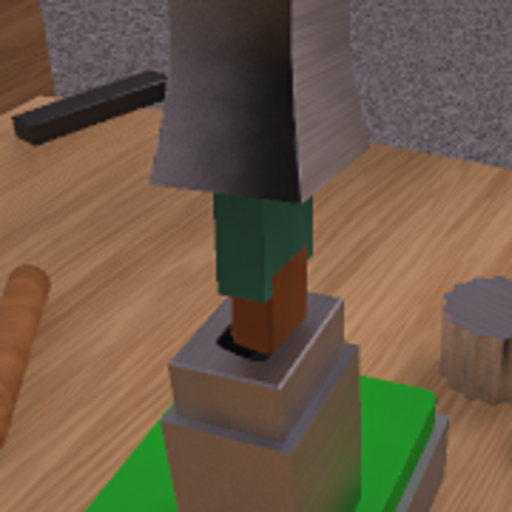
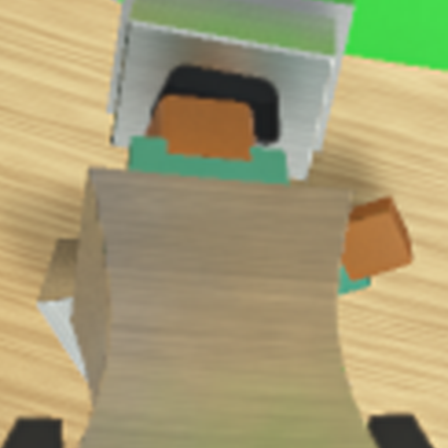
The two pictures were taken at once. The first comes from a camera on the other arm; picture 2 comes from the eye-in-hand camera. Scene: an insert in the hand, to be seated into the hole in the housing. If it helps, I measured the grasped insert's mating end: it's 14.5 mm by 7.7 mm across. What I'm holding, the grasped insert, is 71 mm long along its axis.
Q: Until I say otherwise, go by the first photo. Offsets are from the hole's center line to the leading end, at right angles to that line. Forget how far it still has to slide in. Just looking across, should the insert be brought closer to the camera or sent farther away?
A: farther away
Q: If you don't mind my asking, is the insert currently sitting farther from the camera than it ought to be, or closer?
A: closer
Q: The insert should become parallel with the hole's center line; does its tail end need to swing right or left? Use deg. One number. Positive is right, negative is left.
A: -3.5
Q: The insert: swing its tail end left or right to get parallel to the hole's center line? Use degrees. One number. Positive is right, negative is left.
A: -3.5
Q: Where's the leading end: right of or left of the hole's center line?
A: right
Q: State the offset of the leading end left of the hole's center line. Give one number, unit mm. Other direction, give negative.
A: -1.5
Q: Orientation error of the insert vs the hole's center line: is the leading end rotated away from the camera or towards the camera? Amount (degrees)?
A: 6.4° towards
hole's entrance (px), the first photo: (258, 328)
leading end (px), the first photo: (268, 331)
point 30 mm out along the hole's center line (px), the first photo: (242, 154)
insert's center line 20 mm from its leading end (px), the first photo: (266, 210)
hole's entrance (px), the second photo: (219, 104)
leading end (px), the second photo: (202, 123)
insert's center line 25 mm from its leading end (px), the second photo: (207, 248)
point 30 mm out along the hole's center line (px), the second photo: (192, 251)
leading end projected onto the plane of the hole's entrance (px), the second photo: (203, 119)
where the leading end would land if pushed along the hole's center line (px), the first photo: (268, 336)
